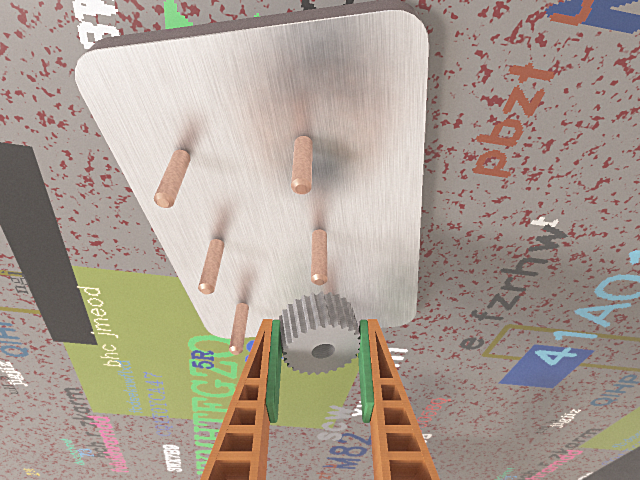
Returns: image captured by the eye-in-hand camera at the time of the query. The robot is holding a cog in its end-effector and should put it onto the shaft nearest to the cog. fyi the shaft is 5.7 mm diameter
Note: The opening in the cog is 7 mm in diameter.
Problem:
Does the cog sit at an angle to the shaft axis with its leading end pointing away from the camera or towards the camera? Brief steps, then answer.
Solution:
Leading end at [316, 318]
10 mm back along its center line: [321, 343]
If it were straight, that would be at [315, 345]
The difference has a component of 1.2 px towards the camera
At about 1.85 px/mm, that's 1.2 / 1.85 = 0.6 mm
Its rear end leans asin(0.6 / 10) = 3° that way, so its leading end points away from the camera
Answer: away

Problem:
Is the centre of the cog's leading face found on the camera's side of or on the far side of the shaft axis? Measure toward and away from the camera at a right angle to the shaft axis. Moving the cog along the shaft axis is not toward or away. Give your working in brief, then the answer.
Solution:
Leading end at [316, 318], shaft at [319, 282]
Gap along the axis ≈ 13.6 mm
Pushed straight on, it lands at [316, 284]
Its miss has a component of 2.8 px away from the camera
Scale that way ≈ 1.93 px/mm
Offset = 2.8 / 1.93 = 1.5 mm
Answer: far side

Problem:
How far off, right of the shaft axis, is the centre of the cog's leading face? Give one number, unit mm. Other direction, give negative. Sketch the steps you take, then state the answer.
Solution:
Leading end at [316, 318], shaft at [319, 282]
Gap along the axis ≈ 13.6 mm
Pushed straight on, it lands at [316, 284]
Its miss has a component of 3.0 px left
Scale that way ≈ 2.97 px/mm
Offset = 3.0 / 2.97 = 1.0 mm
Answer: -1.0
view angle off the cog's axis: 51°
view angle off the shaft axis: 50°
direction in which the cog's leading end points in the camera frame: [-0.18, -0.64, 0.75]
